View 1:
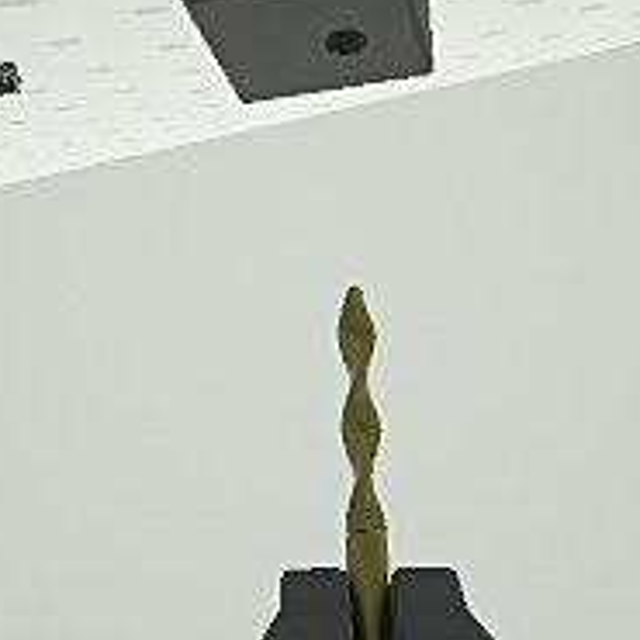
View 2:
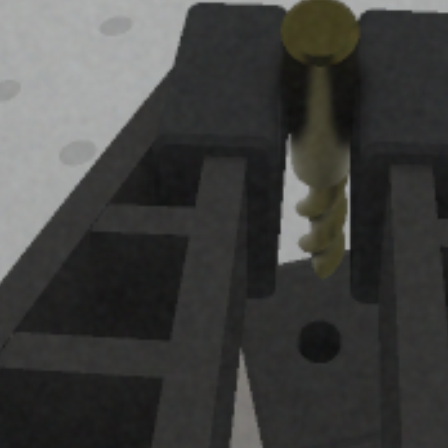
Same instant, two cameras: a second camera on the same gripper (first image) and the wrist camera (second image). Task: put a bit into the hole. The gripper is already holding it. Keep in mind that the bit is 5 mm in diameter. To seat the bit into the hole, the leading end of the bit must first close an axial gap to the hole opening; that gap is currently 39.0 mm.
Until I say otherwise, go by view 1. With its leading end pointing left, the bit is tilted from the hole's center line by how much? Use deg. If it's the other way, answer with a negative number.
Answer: +1
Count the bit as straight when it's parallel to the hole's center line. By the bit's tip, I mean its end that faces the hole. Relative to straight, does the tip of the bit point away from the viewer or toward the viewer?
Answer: away
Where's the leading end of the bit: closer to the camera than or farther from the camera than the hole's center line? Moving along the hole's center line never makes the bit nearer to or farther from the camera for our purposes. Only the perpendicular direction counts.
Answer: farther
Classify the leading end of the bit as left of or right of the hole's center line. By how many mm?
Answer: 0.0 mm
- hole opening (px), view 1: (346, 42)
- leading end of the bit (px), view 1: (355, 293)
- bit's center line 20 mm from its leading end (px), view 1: (361, 441)
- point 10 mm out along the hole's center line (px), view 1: (348, 101)
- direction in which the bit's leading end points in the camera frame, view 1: [-0.02, -0.89, 0.45]
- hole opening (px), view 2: (319, 341)
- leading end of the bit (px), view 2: (321, 257)
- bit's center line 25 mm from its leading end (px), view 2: (321, 185)
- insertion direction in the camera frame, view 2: [0.01, 0.33, 0.94]
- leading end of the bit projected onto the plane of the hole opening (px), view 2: (319, 336)
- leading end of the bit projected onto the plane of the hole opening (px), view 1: (346, 45)
